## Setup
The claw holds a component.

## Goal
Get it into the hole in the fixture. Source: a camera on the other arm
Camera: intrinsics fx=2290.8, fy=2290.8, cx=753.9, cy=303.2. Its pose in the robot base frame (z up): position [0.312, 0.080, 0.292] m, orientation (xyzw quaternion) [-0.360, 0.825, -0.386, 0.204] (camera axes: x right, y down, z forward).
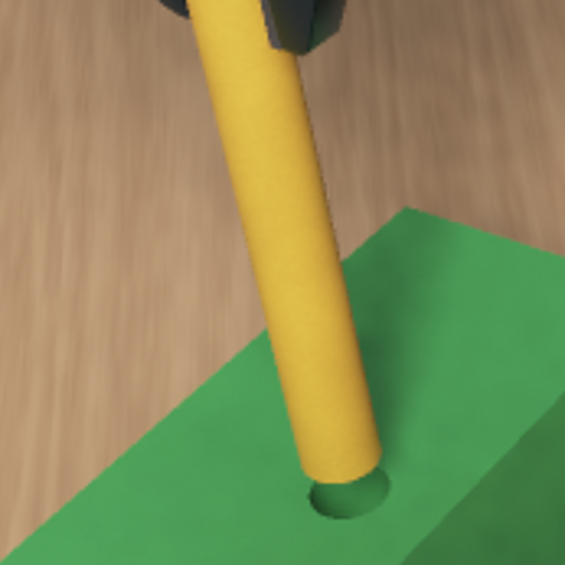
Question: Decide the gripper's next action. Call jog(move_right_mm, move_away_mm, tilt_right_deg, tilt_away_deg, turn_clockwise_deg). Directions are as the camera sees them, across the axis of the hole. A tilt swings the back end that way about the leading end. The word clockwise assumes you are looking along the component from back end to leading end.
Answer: jog(0.1, 0.0, 0, 0, 0)
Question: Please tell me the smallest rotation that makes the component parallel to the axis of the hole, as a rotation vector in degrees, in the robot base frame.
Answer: [0, 0, 0]
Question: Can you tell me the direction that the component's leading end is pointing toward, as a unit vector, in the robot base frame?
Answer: [0.00, 0.00, -1.00]
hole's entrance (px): (349, 490)
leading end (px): (341, 456)
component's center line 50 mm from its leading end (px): (271, 152)
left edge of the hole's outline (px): (309, 500)
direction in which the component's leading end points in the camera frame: [0.06, 0.78, 0.62]
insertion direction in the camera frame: [0.06, 0.78, 0.62]
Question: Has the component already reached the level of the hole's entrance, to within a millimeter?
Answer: no
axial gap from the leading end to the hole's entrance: 6.5 mm
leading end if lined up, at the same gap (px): (341, 455)
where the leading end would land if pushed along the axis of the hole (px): (349, 491)
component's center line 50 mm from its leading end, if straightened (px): (271, 152)
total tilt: 0.1 degrees
